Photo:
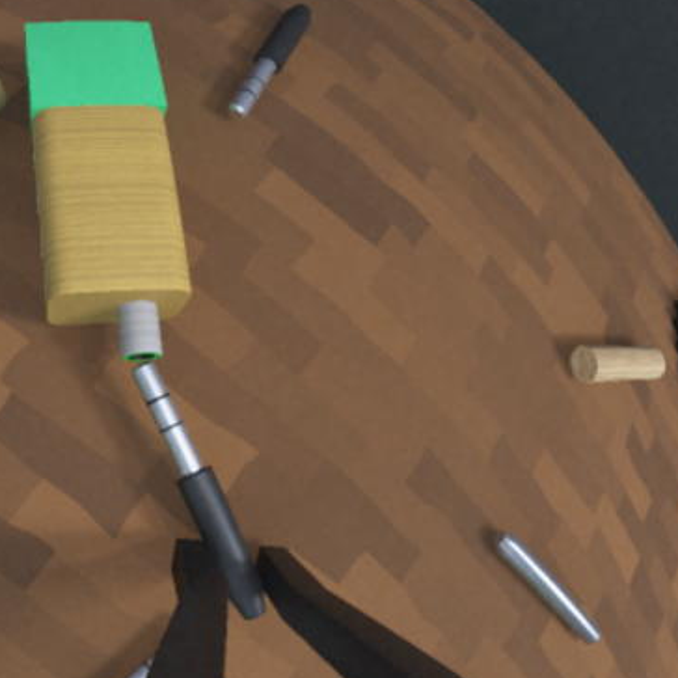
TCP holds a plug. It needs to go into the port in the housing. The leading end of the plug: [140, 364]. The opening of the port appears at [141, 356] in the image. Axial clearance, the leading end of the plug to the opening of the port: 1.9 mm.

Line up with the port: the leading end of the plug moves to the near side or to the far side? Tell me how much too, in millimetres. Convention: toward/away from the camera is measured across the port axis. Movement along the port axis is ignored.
0.6 mm to the near side
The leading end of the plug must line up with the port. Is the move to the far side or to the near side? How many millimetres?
0.6 mm to the near side
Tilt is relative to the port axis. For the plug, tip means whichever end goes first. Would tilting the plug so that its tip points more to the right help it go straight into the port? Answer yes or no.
yes
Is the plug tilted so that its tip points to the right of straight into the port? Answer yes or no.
no
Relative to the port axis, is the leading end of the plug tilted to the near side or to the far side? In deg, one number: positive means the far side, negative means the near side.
-7
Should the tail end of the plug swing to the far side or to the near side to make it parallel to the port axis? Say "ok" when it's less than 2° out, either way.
near side
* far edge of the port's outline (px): [141, 359]
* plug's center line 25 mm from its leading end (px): [185, 455]
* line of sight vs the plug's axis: 85°
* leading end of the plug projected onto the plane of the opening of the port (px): [139, 357]
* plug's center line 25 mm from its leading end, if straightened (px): [149, 465]
